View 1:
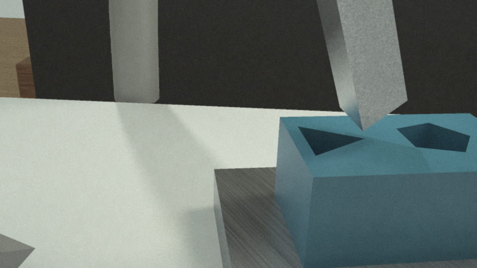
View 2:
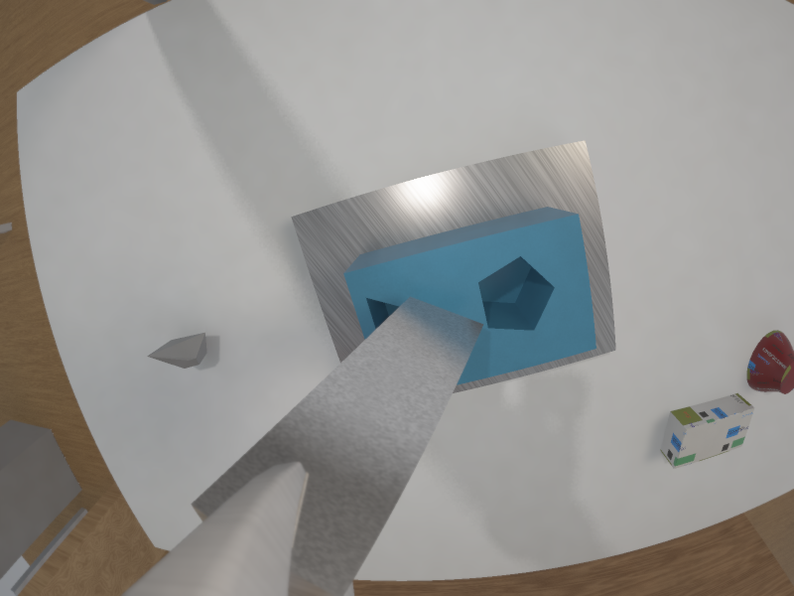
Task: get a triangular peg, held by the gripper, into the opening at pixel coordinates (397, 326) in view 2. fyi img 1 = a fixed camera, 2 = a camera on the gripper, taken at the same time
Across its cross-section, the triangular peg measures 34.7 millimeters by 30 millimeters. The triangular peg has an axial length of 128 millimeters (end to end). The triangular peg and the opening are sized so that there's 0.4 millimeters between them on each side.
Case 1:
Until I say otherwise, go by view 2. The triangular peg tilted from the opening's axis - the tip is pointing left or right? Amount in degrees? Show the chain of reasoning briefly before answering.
Tip at (440, 329)
50 mm back along its center line: (400, 387)
If it were straight, that would be at (445, 384)
The difference has a component of 45.0 px left
At about 2.99 px/mm, that's 45.0 / 2.99 = 15.1 mm
Its rear end leans asin(15.1 / 50) = 18° that way, so its tip points right
Final answer: right, 18 degrees

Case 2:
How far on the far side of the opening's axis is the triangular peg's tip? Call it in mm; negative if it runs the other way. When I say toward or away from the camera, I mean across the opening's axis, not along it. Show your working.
View 2: tip at (440, 329), opening at (397, 326)
View 1: tip at (369, 112), opening at (325, 139)
Let g be the gap along the axis, d the offset away from view 2's camera, and s the offset to the right in view 2
s ≈ 20.2 mm
In view 2 it looks -2.3 mm out along the axis: 0.36 g + 0.92 d - 0.14 s = -2.3
In view 1 it looks 16.0 mm out along the axis: 0.92 g - 0.4 d + 0.01 s = 16.0
Solving: g = 14.9 mm, d = -5.3 mm
Final answer: -5.3

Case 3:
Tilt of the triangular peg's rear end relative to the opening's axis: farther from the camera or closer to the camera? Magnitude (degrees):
farther, 4 degrees
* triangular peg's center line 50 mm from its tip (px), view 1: (351, 16)
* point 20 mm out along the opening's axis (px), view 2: (393, 343)
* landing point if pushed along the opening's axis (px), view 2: (439, 318)
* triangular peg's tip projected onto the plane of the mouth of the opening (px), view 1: (365, 139)
